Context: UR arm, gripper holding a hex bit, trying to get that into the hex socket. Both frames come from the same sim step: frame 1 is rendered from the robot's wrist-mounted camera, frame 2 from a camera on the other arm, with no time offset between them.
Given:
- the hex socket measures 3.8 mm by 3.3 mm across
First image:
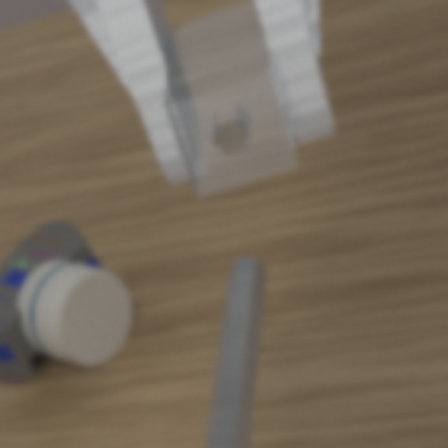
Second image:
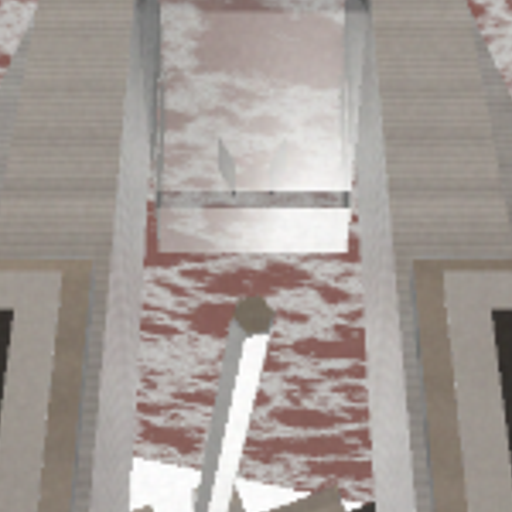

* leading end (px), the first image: (248, 271)
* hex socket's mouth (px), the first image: (232, 137)
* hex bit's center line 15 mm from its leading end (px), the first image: (236, 369)
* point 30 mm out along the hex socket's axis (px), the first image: (240, 283)
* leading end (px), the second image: (253, 315)
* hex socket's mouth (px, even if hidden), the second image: (252, 171)
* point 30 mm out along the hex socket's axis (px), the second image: (252, 389)
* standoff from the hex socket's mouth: 23.5 mm
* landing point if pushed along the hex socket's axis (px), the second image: (253, 134)
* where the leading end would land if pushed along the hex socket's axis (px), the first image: (240, 160)
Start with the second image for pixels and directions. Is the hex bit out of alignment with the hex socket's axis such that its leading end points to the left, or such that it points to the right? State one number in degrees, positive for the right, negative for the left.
+5
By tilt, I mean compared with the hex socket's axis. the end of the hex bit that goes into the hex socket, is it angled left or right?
right
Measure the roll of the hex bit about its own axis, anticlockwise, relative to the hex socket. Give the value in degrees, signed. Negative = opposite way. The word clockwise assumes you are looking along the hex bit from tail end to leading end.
-12
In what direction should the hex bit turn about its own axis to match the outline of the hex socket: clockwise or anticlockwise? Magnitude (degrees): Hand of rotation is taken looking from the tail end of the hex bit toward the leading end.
12° anticlockwise
